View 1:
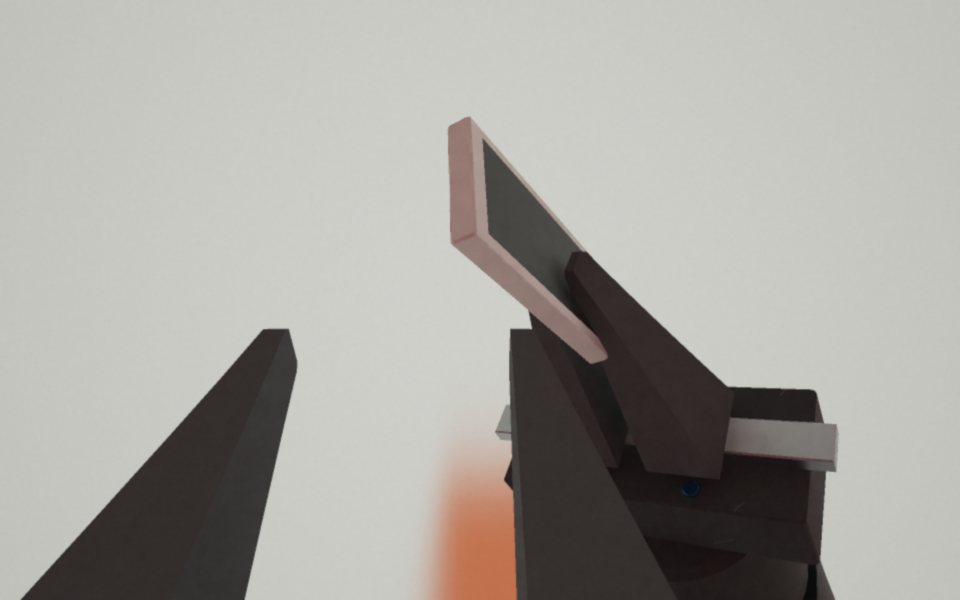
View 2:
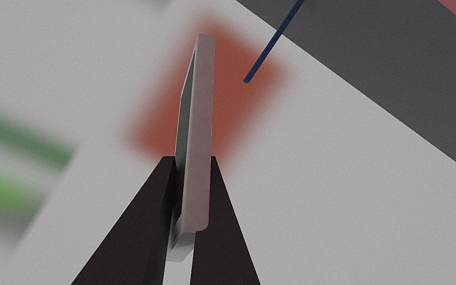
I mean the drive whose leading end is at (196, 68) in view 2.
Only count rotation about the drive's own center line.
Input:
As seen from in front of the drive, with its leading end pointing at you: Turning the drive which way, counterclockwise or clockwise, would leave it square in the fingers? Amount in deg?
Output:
18° clockwise
